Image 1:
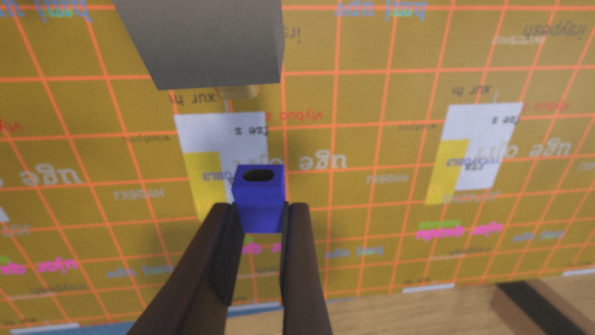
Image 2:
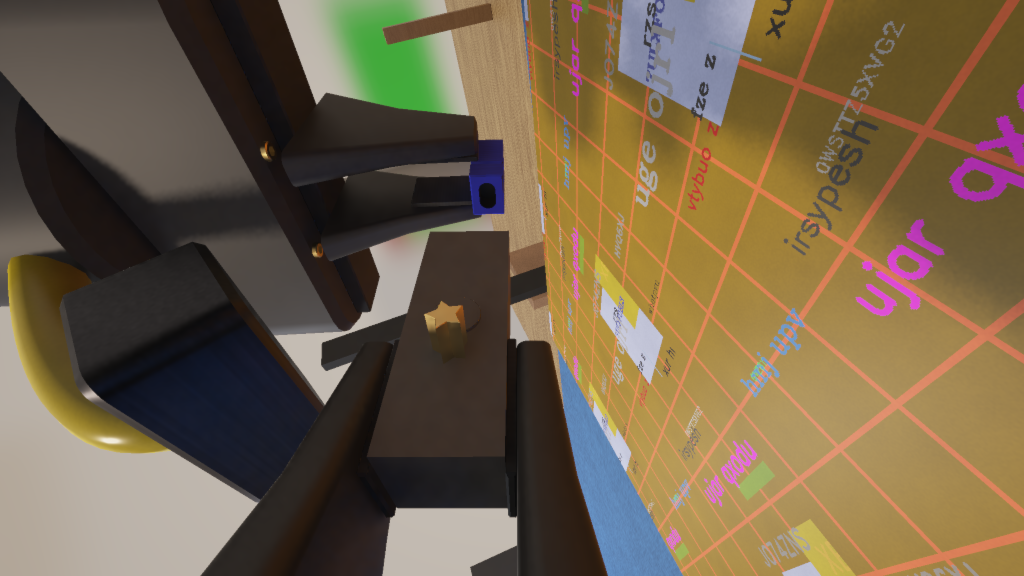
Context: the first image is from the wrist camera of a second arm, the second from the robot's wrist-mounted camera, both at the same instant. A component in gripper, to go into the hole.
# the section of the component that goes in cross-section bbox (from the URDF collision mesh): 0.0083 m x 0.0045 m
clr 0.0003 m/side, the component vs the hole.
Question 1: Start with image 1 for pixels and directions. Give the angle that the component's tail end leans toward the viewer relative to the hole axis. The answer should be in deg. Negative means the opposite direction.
0.1
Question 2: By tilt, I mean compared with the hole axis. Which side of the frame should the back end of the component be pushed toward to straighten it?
Right
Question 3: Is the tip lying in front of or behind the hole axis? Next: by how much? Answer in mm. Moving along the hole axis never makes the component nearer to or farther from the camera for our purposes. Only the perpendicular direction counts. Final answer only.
2.2 mm in front
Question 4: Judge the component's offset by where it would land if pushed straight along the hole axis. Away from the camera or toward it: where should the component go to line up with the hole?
Away from it
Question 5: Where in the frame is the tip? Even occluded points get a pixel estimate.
(238, 94)
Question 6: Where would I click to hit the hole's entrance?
(258, 175)
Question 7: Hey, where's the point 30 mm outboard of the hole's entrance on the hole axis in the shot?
(239, 62)
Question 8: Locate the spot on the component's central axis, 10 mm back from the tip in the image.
(223, 37)
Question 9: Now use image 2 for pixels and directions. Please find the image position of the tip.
(474, 249)
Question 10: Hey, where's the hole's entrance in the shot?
(487, 196)
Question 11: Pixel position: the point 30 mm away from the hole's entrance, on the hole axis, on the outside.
(484, 264)
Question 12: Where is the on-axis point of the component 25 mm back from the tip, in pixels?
(465, 322)
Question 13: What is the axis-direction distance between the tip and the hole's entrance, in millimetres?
25.0
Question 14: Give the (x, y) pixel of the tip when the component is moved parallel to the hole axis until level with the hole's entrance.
(479, 194)
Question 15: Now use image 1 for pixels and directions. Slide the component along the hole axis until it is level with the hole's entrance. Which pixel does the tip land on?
(255, 181)
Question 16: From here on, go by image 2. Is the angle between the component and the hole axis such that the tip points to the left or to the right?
right
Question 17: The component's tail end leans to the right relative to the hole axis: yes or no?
no
